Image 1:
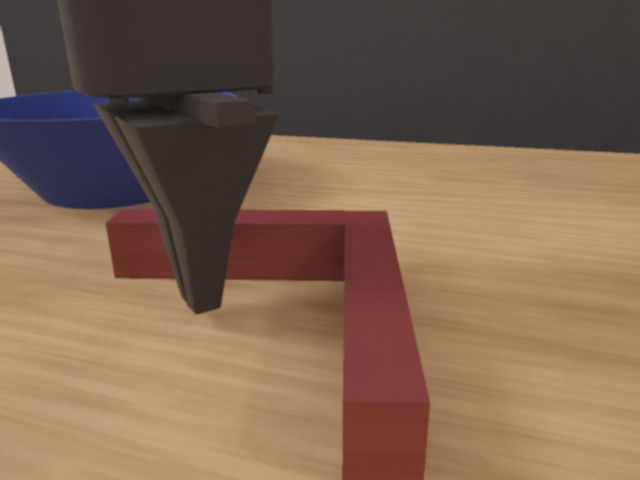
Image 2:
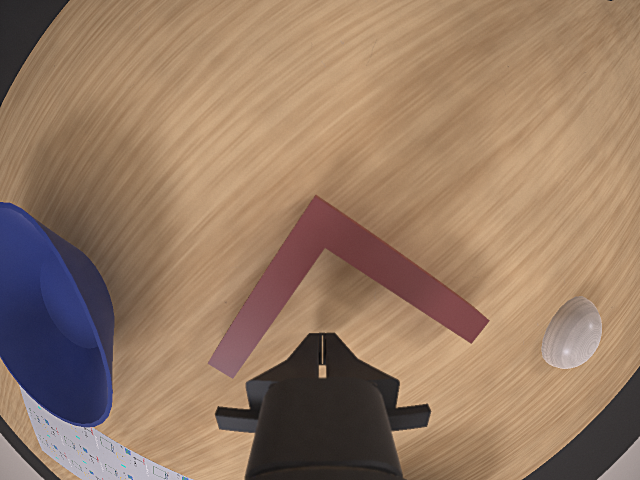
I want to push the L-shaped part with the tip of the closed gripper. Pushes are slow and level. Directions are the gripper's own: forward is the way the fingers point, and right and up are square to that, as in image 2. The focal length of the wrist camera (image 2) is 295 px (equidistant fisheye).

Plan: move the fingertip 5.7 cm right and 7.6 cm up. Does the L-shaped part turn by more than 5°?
Yes

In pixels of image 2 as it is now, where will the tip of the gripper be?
[422, 211]

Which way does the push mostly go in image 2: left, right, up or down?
up
